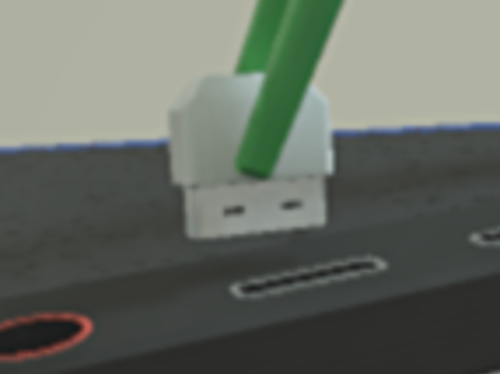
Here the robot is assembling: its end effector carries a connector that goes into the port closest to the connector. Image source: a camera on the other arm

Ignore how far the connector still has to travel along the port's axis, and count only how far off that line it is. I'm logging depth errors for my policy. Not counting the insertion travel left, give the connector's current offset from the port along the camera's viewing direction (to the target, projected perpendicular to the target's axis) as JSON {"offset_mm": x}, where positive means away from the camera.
{"offset_mm": 9}
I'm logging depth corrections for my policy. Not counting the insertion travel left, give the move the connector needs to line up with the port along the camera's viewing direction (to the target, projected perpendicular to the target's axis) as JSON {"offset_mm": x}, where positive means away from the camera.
{"offset_mm": -9}
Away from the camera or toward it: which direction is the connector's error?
Away from the camera.
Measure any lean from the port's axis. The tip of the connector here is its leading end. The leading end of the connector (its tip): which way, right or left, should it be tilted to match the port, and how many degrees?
Right, 3°
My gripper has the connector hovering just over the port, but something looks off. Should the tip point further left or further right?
Further right.
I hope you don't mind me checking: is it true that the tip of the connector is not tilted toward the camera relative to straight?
No
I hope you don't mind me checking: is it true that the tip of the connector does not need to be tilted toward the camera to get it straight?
Yes
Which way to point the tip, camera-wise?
Away from the camera.
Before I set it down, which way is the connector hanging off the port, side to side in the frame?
Left
